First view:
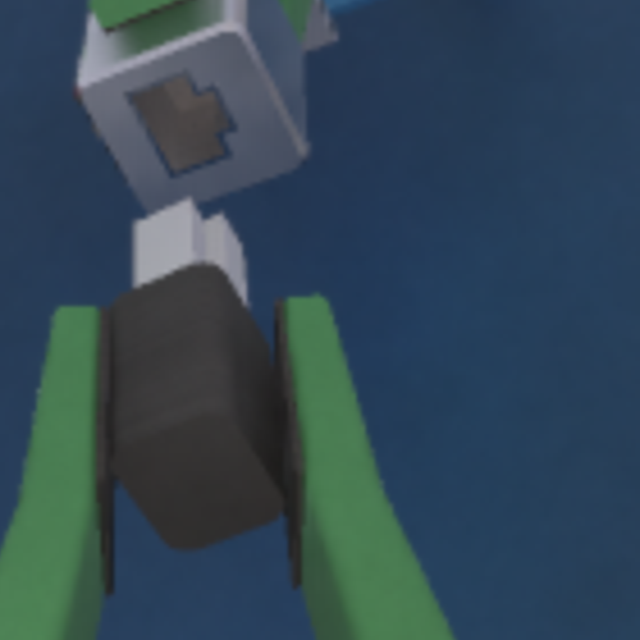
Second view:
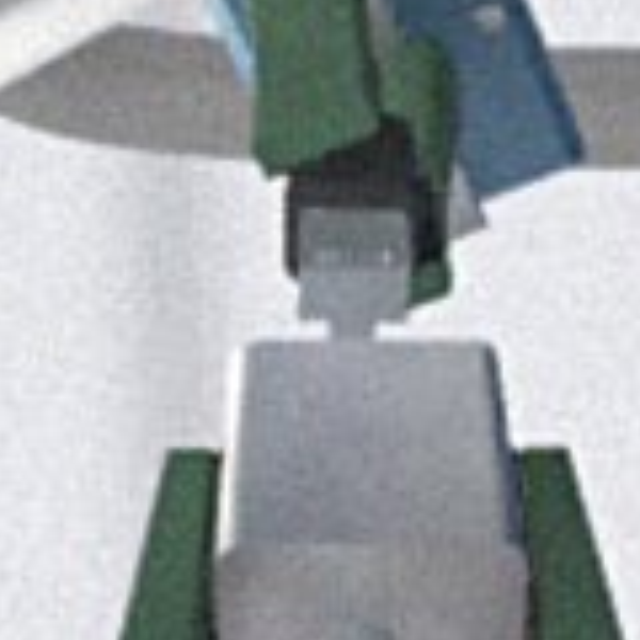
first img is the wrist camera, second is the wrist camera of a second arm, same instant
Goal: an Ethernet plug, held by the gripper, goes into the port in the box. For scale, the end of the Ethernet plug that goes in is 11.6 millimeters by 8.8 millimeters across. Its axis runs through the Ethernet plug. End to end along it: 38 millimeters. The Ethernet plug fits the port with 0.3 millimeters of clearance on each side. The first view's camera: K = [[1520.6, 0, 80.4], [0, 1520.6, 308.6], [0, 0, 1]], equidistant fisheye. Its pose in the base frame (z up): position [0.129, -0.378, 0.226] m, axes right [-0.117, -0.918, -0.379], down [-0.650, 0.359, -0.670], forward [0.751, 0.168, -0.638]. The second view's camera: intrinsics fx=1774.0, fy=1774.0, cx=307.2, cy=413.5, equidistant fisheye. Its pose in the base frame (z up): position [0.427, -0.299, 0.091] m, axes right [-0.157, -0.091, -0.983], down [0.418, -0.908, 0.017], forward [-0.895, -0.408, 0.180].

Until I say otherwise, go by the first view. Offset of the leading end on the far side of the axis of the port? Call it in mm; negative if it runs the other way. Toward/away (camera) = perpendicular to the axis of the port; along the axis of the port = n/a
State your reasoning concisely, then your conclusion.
The first view: leading end at [187, 248], port at [179, 125]
The second view: leading end at [353, 295], port at [354, 432]
Let g be the gap along the axis, d the offset away from the first view's camera, and s the offset to the right in the first view
s ≈ 2.1 mm
In the first view it looks 13.4 mm out along the axis: 0.52 g + 0.86 d - 0.01 s = 13.4
In the second view it looks 0.0 mm across the axis (right is positive): 0.88 d + 0.48 s = 0.0
Solving: g = 27.7 mm, d = -1.1 mm
Final answer: -1.1
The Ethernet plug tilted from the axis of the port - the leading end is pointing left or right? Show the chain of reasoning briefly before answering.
Leading end at [187, 248]
30 mm back along its center line: [196, 425]
If it were straight, that would be at [173, 434]
The difference has a component of 21.9 px right
At about 10.6 px/mm, that's 21.9 / 10.6 = 2.1 mm
Its rear end leans asin(2.1 / 30) = 4° that way, so its leading end points left
Final answer: Left
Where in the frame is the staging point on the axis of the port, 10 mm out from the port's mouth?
[175, 168]
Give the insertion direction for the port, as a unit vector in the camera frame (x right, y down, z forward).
[0.10, -0.62, 0.78]
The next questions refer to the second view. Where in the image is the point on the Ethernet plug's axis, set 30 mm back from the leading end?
[351, 184]
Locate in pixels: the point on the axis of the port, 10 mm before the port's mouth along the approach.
[354, 371]
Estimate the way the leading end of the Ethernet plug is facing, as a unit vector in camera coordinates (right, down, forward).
[-0.01, 0.50, -0.87]
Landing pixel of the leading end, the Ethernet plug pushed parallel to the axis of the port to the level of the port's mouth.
[355, 453]
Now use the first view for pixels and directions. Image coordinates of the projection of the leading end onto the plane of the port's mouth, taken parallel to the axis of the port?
[196, 118]
